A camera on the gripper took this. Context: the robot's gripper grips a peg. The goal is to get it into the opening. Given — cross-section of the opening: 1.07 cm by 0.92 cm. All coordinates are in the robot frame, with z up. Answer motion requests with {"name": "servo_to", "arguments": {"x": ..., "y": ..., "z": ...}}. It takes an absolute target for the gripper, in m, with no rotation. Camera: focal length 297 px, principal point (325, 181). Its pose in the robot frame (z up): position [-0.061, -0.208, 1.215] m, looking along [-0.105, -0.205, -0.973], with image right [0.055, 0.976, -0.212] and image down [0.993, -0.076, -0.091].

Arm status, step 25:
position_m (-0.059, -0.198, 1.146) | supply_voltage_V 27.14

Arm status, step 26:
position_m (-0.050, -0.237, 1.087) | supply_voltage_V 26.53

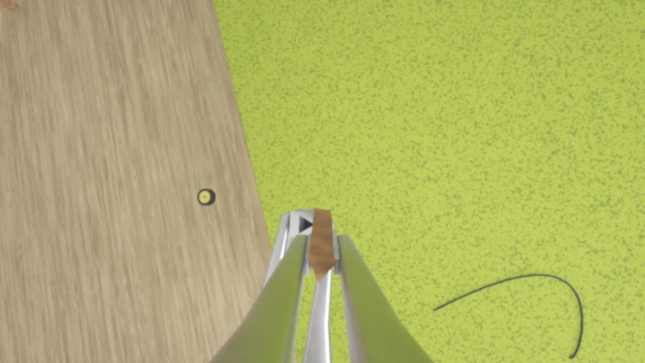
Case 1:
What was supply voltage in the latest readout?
26.53 V
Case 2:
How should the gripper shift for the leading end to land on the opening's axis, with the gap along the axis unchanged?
{"name": "servo_to", "arguments": {"x": -0.044, "y": -0.247, "z": 1.089}}
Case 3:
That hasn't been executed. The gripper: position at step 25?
(-0.059, -0.198, 1.146)
